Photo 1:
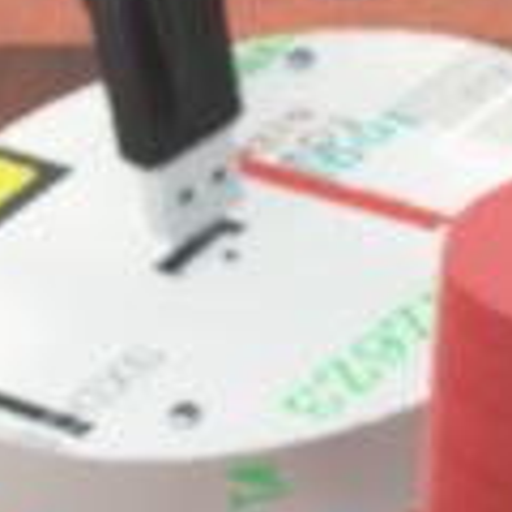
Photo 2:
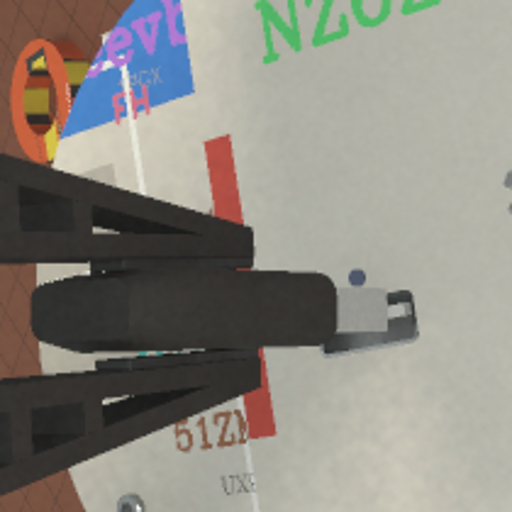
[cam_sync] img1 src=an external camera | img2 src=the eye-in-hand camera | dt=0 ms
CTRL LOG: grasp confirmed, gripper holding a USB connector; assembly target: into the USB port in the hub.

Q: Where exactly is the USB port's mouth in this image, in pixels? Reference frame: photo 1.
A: (199, 247)
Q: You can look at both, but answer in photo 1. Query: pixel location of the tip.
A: (198, 219)
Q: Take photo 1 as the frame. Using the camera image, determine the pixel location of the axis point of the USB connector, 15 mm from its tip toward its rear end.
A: (177, 115)
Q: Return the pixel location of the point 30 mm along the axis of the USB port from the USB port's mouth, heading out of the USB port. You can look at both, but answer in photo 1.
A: (151, 37)
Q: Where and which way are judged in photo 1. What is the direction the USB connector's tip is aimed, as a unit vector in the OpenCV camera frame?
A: [0.24, 0.80, 0.54]
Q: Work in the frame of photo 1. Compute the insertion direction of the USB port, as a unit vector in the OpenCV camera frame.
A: [0.27, 0.81, 0.52]
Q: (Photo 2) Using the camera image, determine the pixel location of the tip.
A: (341, 312)
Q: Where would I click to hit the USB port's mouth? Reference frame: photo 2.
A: (365, 324)
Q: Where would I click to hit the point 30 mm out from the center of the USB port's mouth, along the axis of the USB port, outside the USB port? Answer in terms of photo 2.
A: (185, 338)
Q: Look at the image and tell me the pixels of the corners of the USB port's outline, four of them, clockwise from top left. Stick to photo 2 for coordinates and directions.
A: (317, 312), (408, 293), (416, 337), (324, 355)
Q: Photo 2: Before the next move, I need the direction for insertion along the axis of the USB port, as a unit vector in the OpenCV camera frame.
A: [0.60, -0.04, 0.80]
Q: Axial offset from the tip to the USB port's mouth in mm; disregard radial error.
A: 4.9 mm
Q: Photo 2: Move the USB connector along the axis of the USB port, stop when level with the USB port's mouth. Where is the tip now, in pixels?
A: (367, 310)
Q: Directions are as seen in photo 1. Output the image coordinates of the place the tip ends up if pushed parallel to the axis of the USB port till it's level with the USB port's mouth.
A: (205, 252)
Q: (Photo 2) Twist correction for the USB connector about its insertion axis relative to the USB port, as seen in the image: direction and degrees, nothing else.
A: counterclockwise 7°
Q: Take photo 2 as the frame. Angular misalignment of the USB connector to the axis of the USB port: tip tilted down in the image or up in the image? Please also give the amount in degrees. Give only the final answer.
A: 2° down
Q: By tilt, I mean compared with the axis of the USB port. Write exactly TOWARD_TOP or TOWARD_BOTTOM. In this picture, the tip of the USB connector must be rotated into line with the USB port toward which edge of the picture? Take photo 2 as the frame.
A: TOWARD_TOP
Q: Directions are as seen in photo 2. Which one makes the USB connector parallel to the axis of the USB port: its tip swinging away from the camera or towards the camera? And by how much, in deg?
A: 0°
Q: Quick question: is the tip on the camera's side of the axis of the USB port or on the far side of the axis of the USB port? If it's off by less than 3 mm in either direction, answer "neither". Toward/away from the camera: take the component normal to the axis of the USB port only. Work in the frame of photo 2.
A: neither
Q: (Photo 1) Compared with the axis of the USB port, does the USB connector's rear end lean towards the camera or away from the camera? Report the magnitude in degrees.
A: 2° towards
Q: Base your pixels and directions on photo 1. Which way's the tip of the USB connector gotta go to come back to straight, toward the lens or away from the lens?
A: Toward
